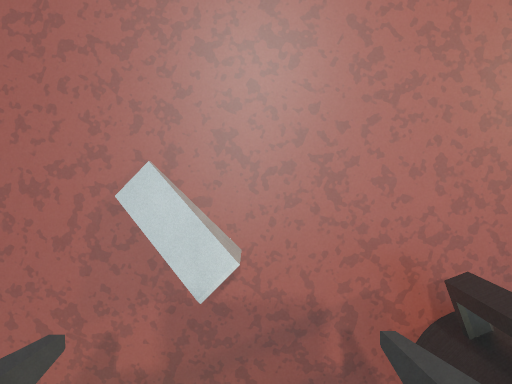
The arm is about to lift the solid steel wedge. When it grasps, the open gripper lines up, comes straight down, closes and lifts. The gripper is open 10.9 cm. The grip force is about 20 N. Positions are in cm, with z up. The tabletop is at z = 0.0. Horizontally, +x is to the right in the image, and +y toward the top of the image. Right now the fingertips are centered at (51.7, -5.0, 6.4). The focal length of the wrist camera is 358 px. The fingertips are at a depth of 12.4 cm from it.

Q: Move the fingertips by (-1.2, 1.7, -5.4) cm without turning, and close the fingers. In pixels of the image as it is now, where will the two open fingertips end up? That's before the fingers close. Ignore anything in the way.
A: (96, 255) and (318, 253)

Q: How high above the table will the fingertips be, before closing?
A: 1.0 cm

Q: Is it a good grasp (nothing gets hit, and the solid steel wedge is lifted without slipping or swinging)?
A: Yes

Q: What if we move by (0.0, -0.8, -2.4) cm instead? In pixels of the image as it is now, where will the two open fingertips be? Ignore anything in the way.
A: (95, 333) and (359, 330)
